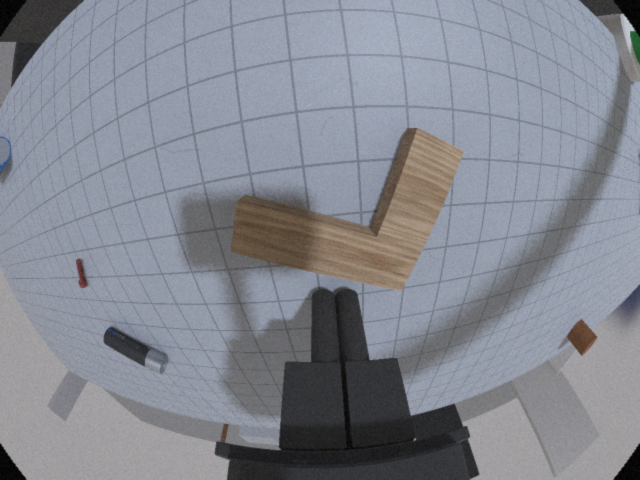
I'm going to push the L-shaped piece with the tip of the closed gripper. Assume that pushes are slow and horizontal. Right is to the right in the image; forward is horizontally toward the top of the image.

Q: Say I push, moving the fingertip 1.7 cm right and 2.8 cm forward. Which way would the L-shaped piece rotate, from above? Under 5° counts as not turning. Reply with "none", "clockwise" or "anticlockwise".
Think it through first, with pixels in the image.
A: The push goes from (334, 297) to (368, 255).
In the image, it goes mostly up.
The center of mass is at (360, 225).
The push's line passes right of the center of mass.
Pushing up, right of the center of mass, turns it counterclockwise.
Answer: anticlockwise
